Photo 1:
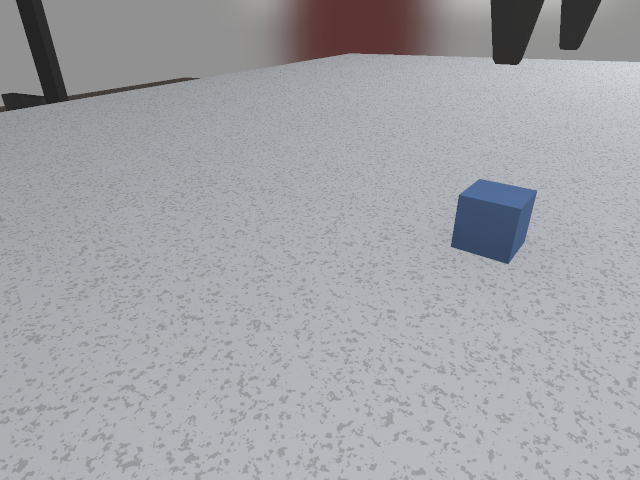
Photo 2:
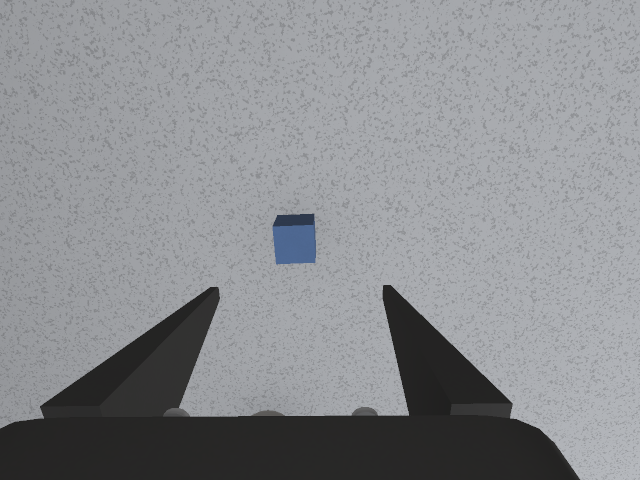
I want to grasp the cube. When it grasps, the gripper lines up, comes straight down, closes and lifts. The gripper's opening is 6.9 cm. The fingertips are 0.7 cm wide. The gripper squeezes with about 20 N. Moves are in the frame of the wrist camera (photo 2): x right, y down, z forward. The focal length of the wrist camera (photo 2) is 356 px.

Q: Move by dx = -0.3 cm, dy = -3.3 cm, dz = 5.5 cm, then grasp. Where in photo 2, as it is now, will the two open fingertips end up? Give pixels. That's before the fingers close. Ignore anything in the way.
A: (240, 220) and (359, 219)

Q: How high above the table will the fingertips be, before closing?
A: 0.6 cm

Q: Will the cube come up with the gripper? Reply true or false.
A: true

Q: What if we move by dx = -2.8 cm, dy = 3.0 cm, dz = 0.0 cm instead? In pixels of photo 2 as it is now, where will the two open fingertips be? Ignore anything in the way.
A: (154, 363) and (317, 362)

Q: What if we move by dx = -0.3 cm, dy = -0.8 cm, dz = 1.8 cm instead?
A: (223, 271) and (369, 269)

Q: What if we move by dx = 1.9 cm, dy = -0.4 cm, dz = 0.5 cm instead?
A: (265, 282) and (424, 281)

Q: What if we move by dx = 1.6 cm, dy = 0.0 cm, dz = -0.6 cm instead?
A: (253, 294) and (423, 293)

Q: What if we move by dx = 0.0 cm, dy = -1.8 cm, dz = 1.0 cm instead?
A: (225, 249) and (378, 247)

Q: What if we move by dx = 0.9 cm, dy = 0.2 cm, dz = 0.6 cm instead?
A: (244, 294) and (401, 293)

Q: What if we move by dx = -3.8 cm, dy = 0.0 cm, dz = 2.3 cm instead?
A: (155, 285) and (297, 284)

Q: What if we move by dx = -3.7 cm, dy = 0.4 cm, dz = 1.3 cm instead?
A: (145, 296) and (295, 295)
